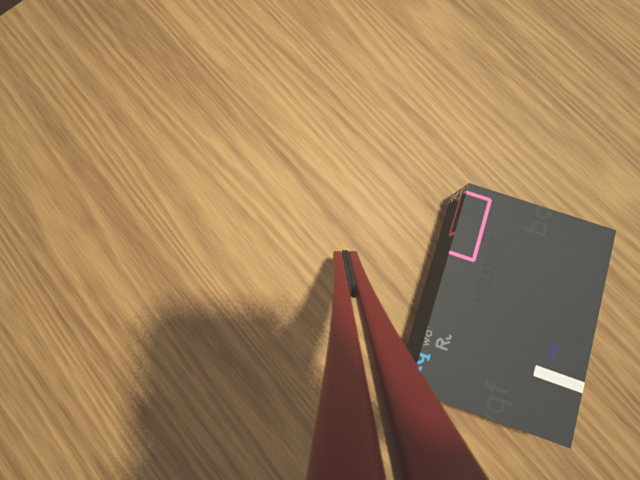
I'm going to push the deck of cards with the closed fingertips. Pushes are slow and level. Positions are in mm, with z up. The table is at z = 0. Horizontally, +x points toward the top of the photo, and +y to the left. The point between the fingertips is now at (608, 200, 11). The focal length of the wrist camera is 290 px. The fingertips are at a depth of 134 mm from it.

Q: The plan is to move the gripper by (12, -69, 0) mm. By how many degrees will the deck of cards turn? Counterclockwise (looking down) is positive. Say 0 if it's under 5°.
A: -26
